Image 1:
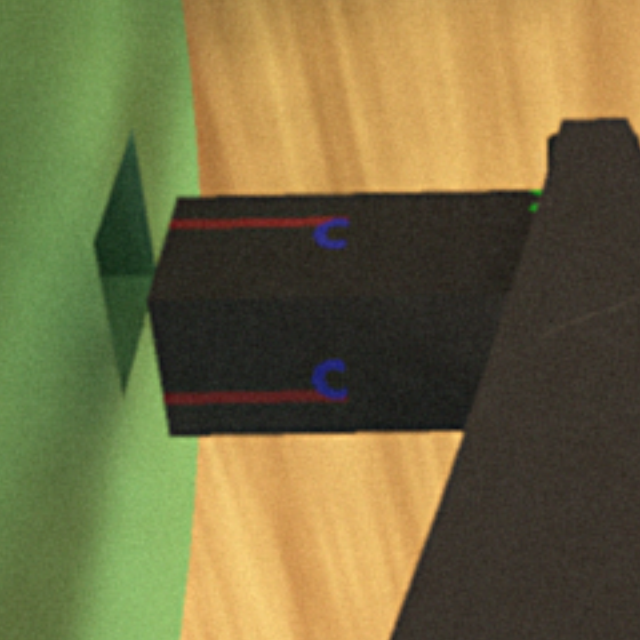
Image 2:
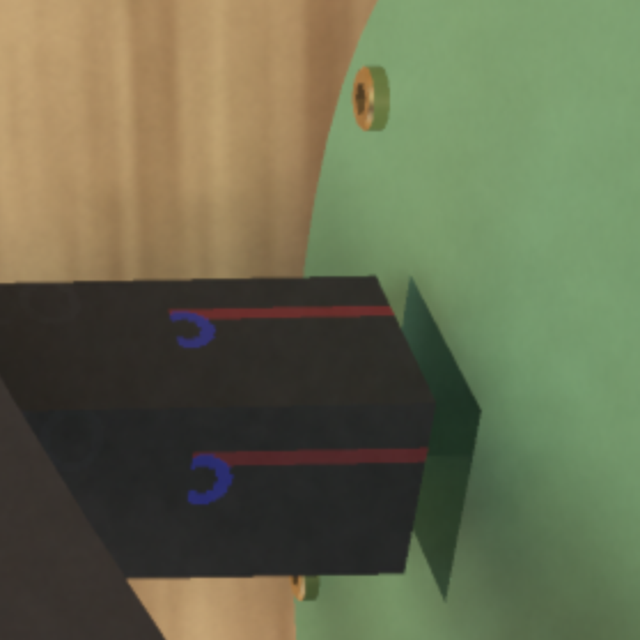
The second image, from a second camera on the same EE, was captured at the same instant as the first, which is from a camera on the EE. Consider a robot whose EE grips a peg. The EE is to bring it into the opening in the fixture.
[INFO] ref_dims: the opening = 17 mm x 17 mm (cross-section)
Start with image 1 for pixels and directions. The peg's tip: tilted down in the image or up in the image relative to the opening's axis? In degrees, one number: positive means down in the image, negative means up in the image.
0
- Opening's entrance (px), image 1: (128, 260)
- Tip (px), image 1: (173, 314)
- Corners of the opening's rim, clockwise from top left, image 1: (132, 127), (157, 275), (123, 399), (93, 243)
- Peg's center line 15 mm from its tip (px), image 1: (344, 311)
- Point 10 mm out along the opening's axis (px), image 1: (241, 258)
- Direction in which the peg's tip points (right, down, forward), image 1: [-1.00, 0.02, 0.01]
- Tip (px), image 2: (390, 422)
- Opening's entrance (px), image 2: (427, 435)
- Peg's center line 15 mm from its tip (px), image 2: (177, 426)
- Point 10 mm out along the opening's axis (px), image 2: (290, 437)
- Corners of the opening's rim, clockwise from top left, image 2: (410, 273), (481, 410), (445, 604), (381, 456)
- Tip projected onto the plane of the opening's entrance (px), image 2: (447, 421)
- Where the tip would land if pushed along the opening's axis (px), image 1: (127, 315)
